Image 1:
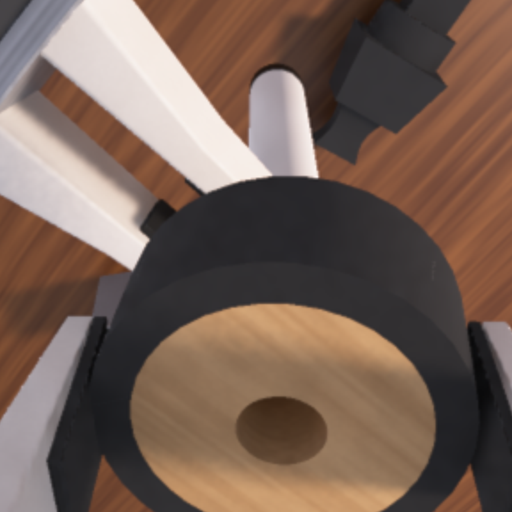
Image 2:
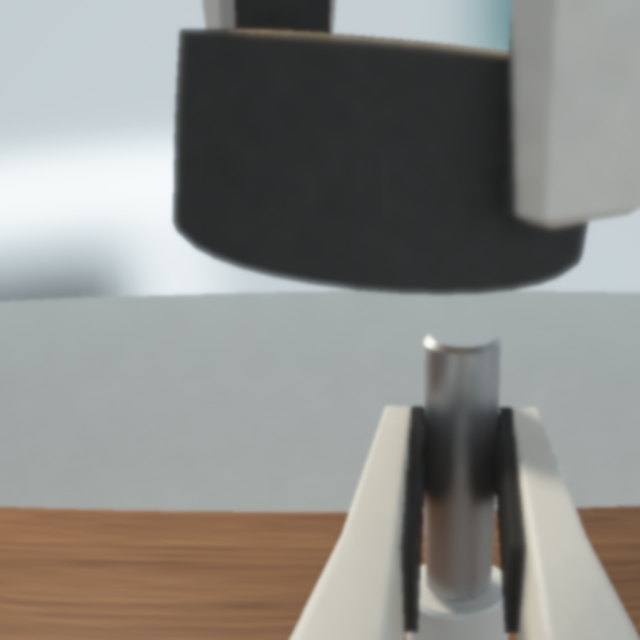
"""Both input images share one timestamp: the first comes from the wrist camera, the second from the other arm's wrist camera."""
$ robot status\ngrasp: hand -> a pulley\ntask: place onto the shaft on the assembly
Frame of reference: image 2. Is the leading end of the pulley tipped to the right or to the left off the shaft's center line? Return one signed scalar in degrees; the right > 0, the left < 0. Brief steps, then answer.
Leading end at (378, 229)
10 mm back along its center line: (387, 133)
If it were straight, that would be at (376, 132)
The difference has a component of 10.8 px to the right
At about 10.04 px/mm, that's 10.8 / 10.04 = 1.1 mm
Its tail end leans asin(1.1 / 10) = 6° that way, so its leading end points to the left
=> -6

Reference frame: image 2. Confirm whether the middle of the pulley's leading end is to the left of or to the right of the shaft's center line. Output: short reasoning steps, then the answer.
Leading end at (378, 229), shaft at (462, 335)
Gap along the axis ≈ 14.6 mm
Pushed straight on, it lands at (380, 363)
Its miss has a component of 82.1 px to the left
Scale that way ≈ 8.83 px/mm
Offset = 82.1 / 8.83 = 9.3 mm
=> Left

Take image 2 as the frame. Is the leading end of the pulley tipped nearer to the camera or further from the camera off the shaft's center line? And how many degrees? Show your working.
Leading end at (378, 229)
10 mm back along its center line: (387, 133)
If it were straight, that would be at (376, 132)
The difference has a component of 0.4 px nearer to the camera
At about 0.93 px/mm, that's 0.4 / 0.93 = 0.4 mm
Its tail end leans asin(0.4 / 10) = 2° that way, so its leading end points further from the camera
=> 2° further

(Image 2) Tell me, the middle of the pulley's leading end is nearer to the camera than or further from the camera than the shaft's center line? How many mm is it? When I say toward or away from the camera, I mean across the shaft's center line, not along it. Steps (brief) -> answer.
Image 2: leading end at (378, 229), shaft at (462, 335)
Image 1: leading end at (294, 326), shaft at (294, 346)
Let g be the gap along the axis, d the offset away from image 2's camera, and s the offset to the right in image 2
s ≈ -9.3 mm
In image 2 it looks 10.8 mm out along the axis: 0.95 g + 0.32 d + 0.02 s = 10.8
In image 1 it looks 0.1 mm across the axis (right is positive): 0.71 d - 0.7 s = 0.1
Solving: g = 14.6 mm, d = -9.0 mm
=> 9.0 mm nearer
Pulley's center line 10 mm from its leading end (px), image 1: (288, 376)
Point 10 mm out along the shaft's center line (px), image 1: (297, 387)
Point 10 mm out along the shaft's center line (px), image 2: (463, 253)
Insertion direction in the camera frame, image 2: [-0.01, 0.92, 0.40]
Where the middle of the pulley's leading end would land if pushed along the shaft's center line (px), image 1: (290, 269)
